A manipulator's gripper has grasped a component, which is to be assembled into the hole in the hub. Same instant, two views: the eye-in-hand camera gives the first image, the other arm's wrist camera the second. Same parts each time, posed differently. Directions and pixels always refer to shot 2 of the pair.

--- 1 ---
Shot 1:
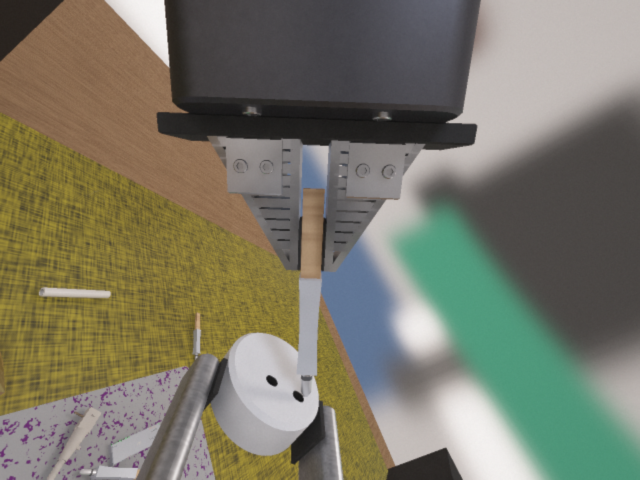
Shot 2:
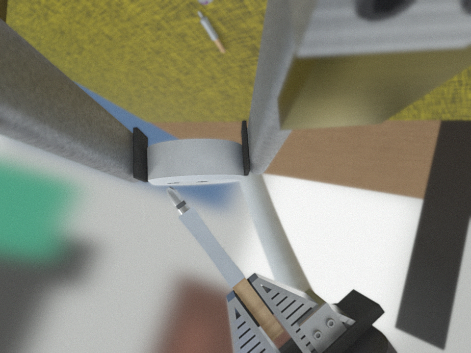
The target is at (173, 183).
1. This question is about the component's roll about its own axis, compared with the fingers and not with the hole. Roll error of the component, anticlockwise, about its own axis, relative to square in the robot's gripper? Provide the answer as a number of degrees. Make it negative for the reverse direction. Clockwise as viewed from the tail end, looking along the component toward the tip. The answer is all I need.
0
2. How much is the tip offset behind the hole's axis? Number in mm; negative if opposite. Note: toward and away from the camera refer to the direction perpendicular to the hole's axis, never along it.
+0.6
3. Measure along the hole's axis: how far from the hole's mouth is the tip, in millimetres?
2.0 mm

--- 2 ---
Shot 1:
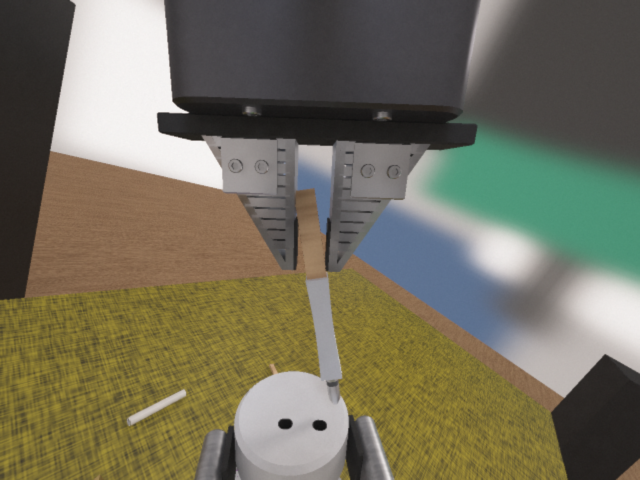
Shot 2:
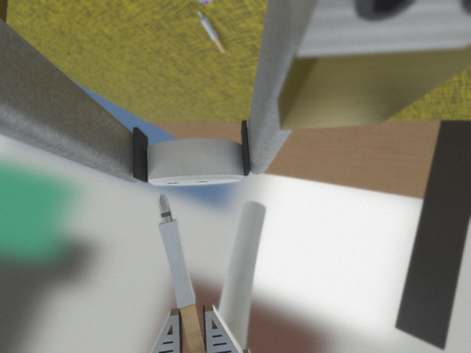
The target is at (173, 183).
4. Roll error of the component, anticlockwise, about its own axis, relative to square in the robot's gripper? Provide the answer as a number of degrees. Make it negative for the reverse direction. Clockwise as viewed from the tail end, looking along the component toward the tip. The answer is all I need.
0
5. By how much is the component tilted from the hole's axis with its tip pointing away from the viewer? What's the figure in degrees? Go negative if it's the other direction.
-3
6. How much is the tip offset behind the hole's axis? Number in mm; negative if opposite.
+6.7
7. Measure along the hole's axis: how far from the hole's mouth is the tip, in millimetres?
4.7 mm

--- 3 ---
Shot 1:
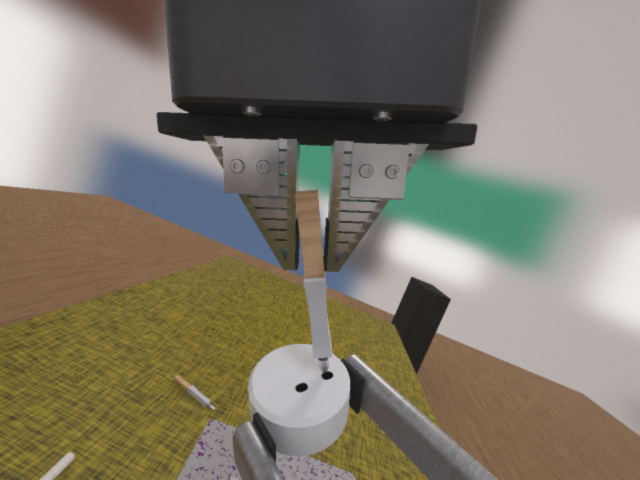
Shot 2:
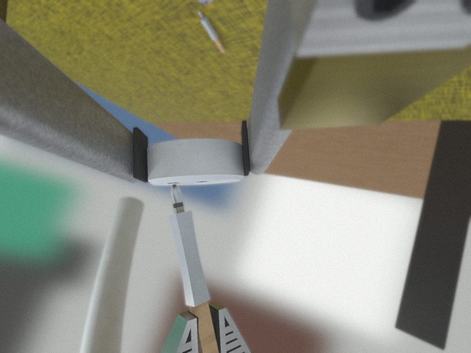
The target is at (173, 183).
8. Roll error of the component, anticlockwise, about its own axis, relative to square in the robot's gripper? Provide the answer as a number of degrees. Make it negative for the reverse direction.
+1
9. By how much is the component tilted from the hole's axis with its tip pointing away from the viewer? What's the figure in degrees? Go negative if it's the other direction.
+6
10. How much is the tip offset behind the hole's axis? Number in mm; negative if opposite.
+2.5
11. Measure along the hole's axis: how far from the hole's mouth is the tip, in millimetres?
0.7 mm

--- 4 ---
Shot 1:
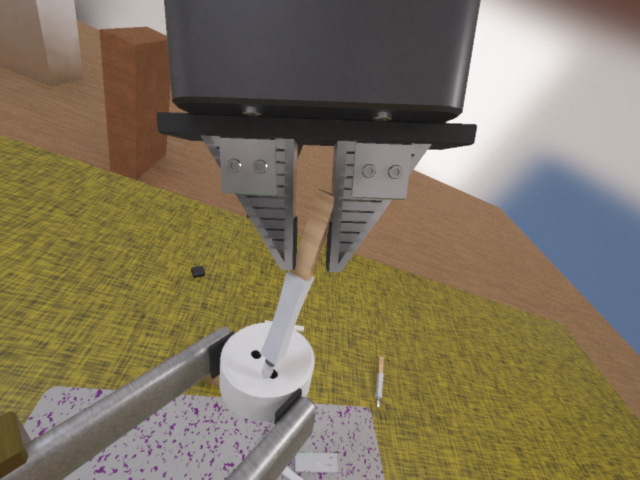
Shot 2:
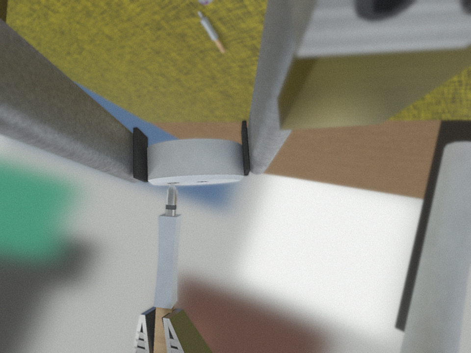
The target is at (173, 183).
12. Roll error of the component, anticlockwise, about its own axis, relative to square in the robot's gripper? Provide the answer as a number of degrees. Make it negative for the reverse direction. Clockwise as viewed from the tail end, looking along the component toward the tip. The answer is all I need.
-29
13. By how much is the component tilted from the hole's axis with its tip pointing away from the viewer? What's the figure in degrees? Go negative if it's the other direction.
-7
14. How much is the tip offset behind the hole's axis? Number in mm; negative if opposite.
-4.2
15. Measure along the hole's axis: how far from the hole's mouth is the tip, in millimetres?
0.9 mm
